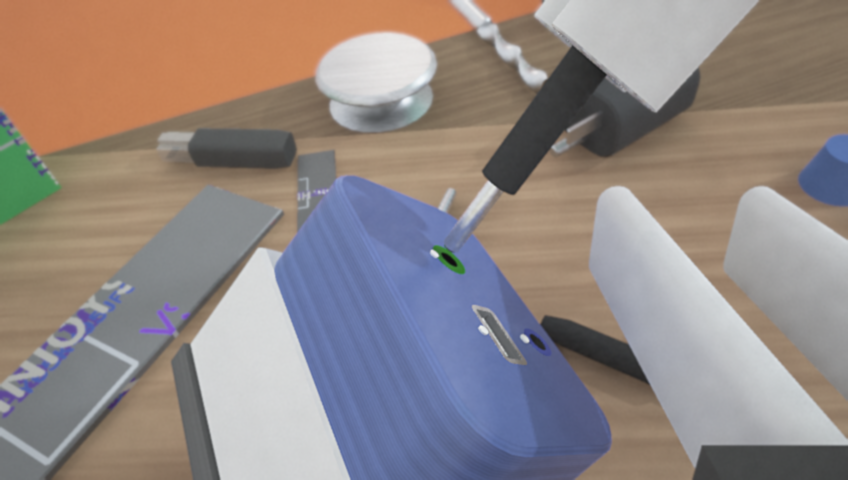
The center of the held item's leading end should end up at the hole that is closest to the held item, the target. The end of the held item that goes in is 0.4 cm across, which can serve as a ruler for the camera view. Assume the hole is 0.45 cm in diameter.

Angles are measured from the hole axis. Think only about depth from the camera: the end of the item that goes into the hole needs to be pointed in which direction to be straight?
Toward the camera

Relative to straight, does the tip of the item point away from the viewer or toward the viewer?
away

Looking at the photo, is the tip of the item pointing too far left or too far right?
It's pointing too far right.

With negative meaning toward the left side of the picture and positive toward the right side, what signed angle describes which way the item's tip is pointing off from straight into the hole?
+4°

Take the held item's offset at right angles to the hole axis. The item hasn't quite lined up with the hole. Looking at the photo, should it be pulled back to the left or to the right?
It should be pulled back to the right.

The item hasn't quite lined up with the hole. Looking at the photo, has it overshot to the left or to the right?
It has overshot to the left.
